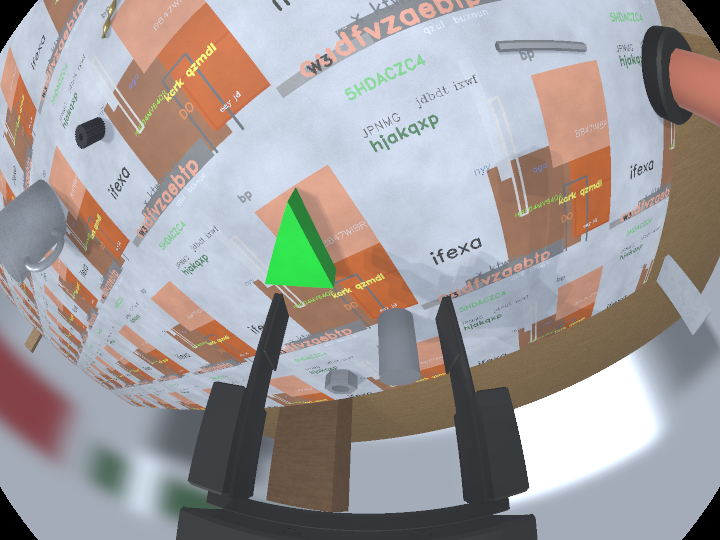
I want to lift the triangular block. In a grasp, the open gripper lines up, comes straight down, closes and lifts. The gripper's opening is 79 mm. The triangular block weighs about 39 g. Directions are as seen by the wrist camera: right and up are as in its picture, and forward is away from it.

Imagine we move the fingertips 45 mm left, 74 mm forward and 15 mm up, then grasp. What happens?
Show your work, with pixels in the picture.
Open fingertips: (258, 274) and (354, 276)
Their height above the table: 11 mm
Way in: clear.
The fingers overlap it by 11 mm from their tips.
Width at the pads: 54 mm
Once gripped, the pads press on it head-on.
Weight: about 39 g
Center of mass: (297, 252), 21 mm horizontally from the middle of where it's gripped
The pads can hold that.
Answer: It's held firmly, and lifts cleanly.

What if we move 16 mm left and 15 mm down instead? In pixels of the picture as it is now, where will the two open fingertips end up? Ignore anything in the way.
(258, 331) and (407, 337)

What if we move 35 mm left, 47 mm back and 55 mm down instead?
(195, 433) and (373, 460)

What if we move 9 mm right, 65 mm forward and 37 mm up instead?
(321, 245) and (425, 247)

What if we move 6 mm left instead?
(274, 304) and (426, 308)

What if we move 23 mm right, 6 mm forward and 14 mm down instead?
(331, 329) and (473, 328)

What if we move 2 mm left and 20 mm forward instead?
(292, 300) and (425, 303)

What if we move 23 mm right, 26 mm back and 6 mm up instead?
(322, 300) and (502, 301)

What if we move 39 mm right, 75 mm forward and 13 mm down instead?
(361, 309) and (456, 309)
